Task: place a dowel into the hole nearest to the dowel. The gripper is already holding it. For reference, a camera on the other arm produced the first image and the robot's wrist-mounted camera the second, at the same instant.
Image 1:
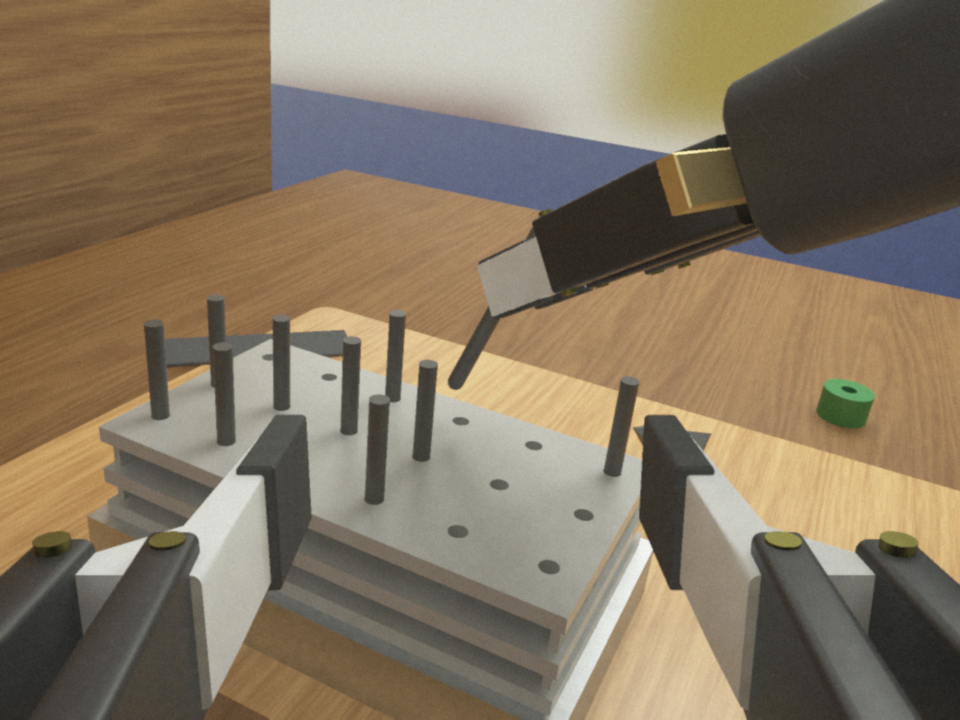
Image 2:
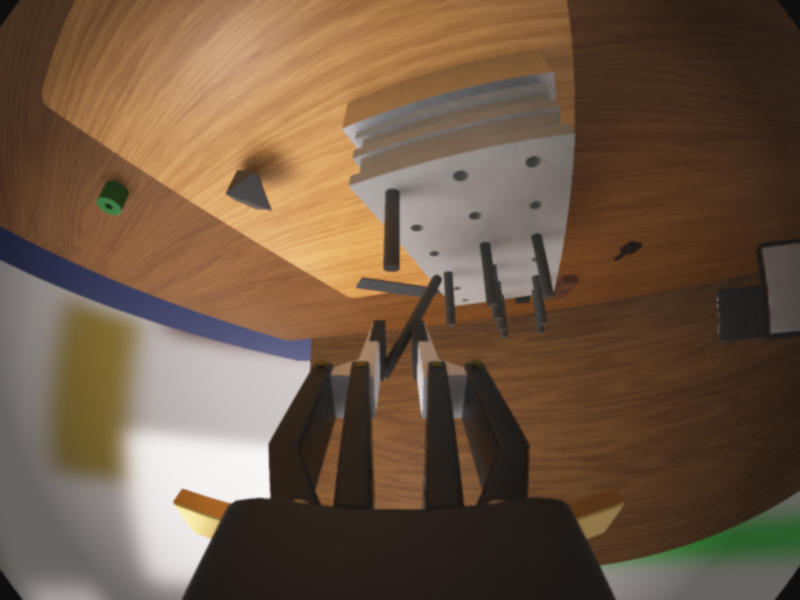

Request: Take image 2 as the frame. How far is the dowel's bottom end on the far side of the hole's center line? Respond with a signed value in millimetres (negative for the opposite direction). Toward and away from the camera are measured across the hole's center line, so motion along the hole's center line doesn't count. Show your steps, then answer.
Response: Image 2: tip at (439, 275), hole at (434, 253)
Image 1: tip at (451, 389), hole at (460, 421)
Let g be the gap along the axis, d the offset away from image 2's camera, and s the offset to the right in image 2
s ≈ 1.8 mm
In image 2 it looks 13.5 mm out along the axis: 0.88 g + 0.47 d = 13.5
In image 1 it looks -4.7 mm across the axis (right is positive): -0.77 d - 0.64 s = -4.7
Solving: g = 12.9 mm, d = 4.6 mm
Answer: 4.6
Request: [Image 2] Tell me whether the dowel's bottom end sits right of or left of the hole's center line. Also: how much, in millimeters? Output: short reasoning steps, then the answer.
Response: Tip at (439, 275), hole at (434, 253)
Gap along the axis ≈ 12.8 mm
Pushed straight in, it lands at (437, 257)
Its miss has a component of 2.8 px right
Scale that way ≈ 1.61 px/mm
Offset = 2.8 / 1.61 = 1.7 mm
Answer: right, 1.7 mm
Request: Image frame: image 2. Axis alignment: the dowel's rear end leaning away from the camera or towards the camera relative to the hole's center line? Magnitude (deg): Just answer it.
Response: towards, 8°
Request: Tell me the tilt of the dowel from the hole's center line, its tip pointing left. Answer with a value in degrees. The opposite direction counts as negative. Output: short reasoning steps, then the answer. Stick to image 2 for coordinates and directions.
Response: Tip at (439, 275)
50 mm back along its center line: (399, 346)
If it were straight, that would be at (442, 358)
The difference has a component of 42.1 px left
At about 1.8 px/mm, that's 42.1 / 1.8 = 23.4 mm
Its rear end leans asin(23.4 / 50) = 28° that way, so its tip points right
Answer: -28
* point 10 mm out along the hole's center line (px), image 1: (463, 398)
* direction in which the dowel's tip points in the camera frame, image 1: [-0.48, 0.87, 0.12]
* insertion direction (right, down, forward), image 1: [-0.09, 0.90, 0.42]
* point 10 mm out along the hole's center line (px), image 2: (435, 268)
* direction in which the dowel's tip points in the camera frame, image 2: [0.48, -0.80, 0.35]
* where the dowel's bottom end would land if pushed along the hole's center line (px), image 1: (449, 417)
